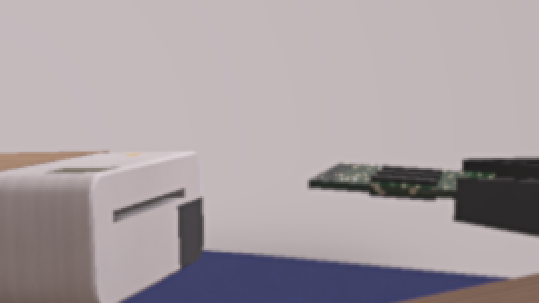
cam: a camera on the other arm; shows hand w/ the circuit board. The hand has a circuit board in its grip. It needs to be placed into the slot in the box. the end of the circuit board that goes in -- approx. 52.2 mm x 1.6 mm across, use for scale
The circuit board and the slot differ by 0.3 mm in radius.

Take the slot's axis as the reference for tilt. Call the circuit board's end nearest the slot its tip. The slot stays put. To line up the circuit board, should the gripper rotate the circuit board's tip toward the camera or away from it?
Rotate the tip 3° away from the camera.

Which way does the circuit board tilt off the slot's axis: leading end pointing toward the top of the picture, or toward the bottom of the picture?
Up

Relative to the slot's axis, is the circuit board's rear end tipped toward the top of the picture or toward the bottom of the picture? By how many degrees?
5° down

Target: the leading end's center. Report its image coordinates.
(324, 174)

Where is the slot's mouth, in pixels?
(152, 203)

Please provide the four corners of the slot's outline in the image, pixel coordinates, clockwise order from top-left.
(112, 210), (184, 187), (185, 197), (113, 222)

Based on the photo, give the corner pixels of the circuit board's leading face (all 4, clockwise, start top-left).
(308, 179), (338, 163), (337, 170), (307, 188)

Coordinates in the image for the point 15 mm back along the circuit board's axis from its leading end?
(404, 180)

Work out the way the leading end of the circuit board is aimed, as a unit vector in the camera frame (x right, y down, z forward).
[-0.93, -0.07, 0.37]

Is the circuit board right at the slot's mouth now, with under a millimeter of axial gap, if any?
No

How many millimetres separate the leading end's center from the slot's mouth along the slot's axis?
34.3 mm

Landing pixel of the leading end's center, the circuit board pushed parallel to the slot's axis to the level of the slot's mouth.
(155, 177)

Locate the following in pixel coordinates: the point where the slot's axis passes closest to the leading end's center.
(323, 202)

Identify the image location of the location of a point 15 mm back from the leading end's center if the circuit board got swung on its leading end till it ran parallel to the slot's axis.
(404, 173)
